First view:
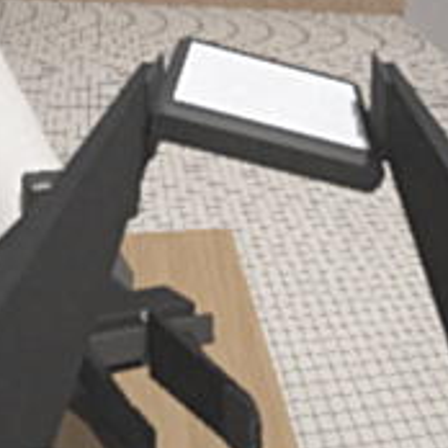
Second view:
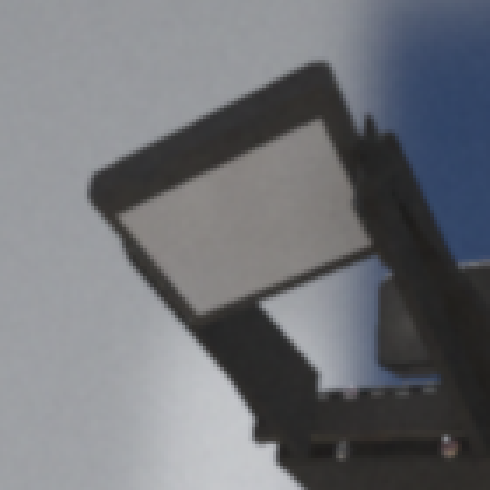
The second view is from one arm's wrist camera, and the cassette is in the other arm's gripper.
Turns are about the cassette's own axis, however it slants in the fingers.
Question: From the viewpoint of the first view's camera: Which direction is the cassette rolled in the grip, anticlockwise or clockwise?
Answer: clockwise
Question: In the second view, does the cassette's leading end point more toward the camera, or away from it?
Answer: toward
